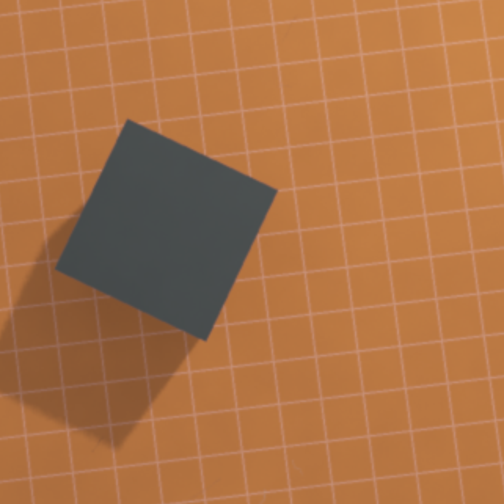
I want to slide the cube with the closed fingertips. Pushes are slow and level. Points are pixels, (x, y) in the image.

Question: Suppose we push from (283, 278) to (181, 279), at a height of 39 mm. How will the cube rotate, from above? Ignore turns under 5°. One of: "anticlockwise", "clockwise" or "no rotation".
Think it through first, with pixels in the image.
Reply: In the image, it goes mostly left.
The center of mass is at (169, 235).
The push's line passes below the center of mass.
Pushing left, below the center of mass, turns it clockwise.
Answer: clockwise
